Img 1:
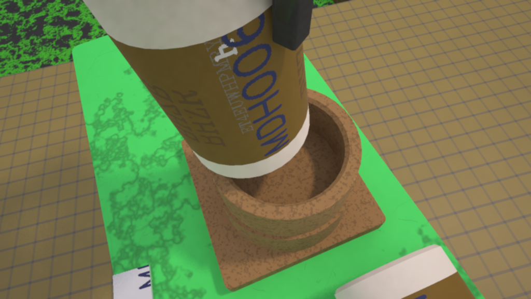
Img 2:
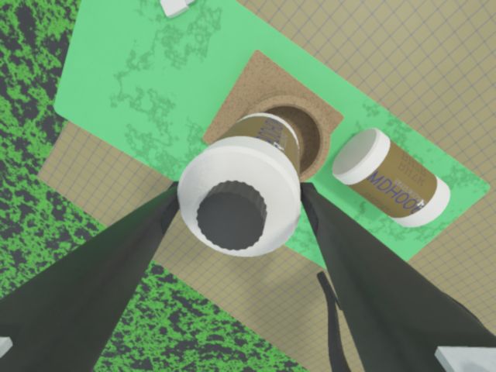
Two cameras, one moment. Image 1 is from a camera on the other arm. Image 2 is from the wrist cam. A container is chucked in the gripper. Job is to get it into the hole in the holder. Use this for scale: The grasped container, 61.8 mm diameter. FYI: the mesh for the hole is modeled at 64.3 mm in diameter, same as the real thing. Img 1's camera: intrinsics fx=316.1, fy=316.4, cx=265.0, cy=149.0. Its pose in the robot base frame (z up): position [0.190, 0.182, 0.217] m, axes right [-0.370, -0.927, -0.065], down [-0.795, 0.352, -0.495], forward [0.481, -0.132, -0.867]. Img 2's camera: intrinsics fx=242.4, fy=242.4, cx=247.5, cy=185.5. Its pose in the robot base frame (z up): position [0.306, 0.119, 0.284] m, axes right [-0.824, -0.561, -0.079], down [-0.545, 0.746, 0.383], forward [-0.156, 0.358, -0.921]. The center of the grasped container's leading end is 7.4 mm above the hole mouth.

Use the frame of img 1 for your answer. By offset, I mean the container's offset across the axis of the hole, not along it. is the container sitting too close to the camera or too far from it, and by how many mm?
too far from the camera, 9.0 mm

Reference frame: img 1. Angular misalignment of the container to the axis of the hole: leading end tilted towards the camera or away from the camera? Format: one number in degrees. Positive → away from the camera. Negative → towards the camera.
-1.7

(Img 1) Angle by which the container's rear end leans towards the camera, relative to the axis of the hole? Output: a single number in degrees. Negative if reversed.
-1.7

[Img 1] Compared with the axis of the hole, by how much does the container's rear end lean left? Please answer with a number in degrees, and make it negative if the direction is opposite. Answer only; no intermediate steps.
+6.1

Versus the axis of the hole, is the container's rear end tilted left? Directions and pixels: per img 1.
yes
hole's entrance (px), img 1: (282, 144)
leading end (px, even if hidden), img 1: (249, 125)
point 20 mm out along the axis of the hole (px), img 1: (282, 122)
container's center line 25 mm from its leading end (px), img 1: (237, 94)
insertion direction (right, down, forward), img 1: [0.06, 0.49, 0.87]
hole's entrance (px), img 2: (282, 144)
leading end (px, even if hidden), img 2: (261, 150)
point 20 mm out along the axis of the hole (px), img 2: (284, 150)
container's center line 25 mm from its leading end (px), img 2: (257, 159)
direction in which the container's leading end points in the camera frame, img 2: [0.18, -0.42, 0.89]
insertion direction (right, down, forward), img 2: [0.08, -0.38, 0.92]
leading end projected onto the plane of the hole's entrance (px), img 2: (261, 148)
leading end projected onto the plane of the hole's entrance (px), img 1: (251, 133)

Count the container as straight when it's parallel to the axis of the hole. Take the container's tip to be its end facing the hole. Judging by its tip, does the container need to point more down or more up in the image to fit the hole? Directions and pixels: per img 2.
down

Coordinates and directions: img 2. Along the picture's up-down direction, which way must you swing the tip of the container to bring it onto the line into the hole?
Downward

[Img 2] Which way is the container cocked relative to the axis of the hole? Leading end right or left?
right

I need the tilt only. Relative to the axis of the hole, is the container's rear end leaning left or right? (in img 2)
left
